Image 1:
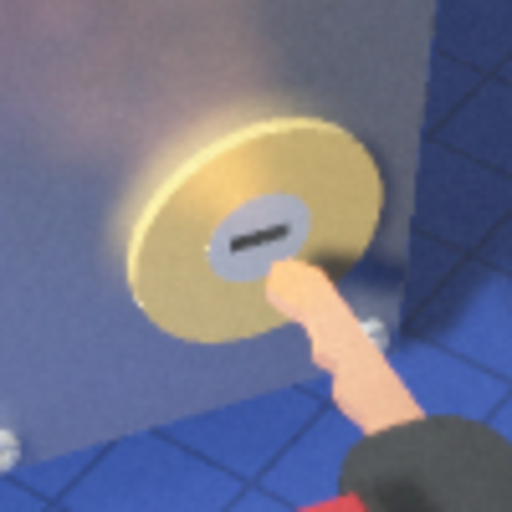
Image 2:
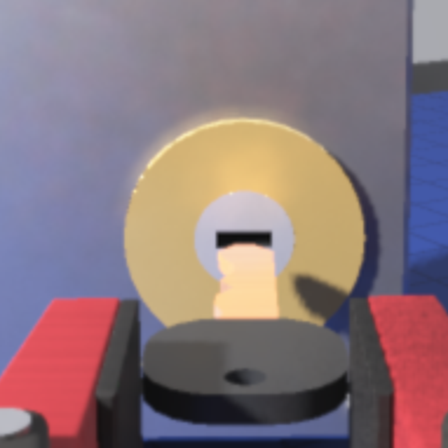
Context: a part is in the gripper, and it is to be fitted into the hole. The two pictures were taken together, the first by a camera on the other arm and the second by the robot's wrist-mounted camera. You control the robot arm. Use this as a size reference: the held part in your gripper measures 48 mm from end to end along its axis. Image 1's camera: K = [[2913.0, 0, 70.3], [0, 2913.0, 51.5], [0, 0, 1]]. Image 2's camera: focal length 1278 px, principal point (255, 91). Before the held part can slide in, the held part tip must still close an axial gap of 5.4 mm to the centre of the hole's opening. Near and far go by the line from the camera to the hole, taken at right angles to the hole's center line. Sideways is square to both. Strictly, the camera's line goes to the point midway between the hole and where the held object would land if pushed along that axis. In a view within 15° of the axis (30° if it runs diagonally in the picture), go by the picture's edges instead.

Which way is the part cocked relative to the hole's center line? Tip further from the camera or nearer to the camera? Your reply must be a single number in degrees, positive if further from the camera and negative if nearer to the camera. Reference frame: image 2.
0
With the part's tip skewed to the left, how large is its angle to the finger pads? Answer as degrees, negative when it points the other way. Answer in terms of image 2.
0
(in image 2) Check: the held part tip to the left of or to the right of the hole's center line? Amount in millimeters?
0.0 mm
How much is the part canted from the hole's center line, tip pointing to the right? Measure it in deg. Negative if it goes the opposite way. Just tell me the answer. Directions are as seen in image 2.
0
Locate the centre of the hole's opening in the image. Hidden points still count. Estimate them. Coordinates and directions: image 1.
(259, 237)
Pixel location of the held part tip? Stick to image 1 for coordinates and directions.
(280, 267)
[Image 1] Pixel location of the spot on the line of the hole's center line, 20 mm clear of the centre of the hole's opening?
(338, 351)
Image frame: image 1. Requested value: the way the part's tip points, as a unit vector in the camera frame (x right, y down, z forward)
[-0.39, -0.58, 0.71]
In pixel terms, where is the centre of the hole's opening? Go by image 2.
(244, 239)
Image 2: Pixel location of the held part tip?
(244, 252)
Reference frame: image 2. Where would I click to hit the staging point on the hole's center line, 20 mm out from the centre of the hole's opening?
(244, 289)
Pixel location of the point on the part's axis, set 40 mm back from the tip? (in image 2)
(245, 375)
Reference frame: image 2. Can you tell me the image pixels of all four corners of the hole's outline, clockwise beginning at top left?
(216, 231), (272, 230), (272, 247), (216, 248)
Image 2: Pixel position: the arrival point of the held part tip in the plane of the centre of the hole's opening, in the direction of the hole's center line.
(244, 240)
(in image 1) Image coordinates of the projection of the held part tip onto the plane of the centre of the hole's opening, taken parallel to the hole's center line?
(259, 238)
